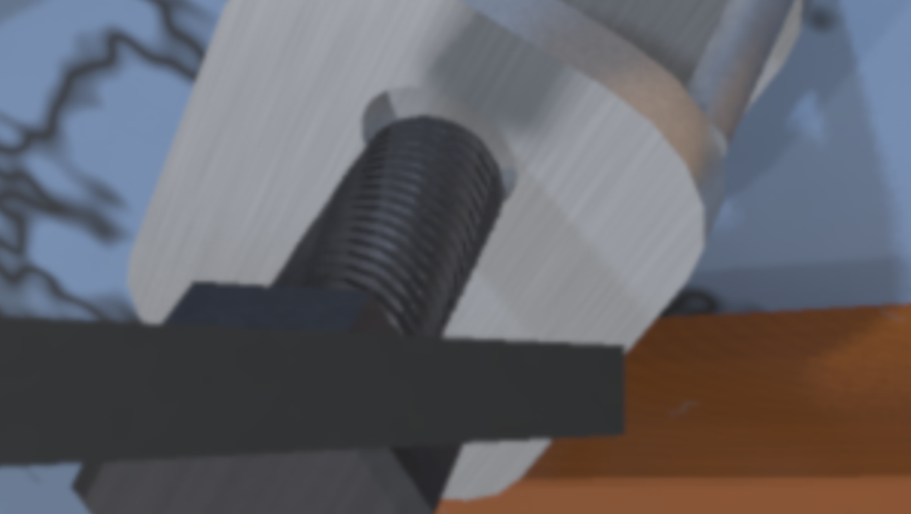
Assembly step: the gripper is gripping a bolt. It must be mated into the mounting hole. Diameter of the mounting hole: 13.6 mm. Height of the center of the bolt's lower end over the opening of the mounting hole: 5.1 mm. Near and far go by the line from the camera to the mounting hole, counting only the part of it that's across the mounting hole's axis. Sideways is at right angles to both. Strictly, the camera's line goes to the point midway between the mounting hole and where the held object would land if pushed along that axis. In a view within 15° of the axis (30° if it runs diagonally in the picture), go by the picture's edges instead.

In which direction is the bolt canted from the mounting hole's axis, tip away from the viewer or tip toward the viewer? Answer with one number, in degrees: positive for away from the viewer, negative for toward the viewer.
+26

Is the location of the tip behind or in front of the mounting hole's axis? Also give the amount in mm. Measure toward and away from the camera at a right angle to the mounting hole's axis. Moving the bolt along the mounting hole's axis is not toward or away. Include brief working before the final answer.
Tip at (430, 183), mounting hole at (438, 151)
Gap along the axis ≈ 5.1 mm
Pushed straight in, it lands at (455, 140)
Its miss has a component of 18.5 px toward the viewer
Scale that way ≈ 8.02 px/mm
Offset = 18.5 / 8.02 = 2.3 mm
So: In front, 2.3 mm

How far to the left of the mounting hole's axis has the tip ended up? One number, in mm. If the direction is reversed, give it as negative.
-0.7

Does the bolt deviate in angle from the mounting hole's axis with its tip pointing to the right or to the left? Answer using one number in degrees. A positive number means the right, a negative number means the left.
0
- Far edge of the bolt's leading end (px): (398, 240)
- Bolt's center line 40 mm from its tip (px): (288, 434)
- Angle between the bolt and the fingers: 42°
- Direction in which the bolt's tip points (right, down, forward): [0.16, -0.48, 0.86]
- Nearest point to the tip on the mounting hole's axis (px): (413, 194)
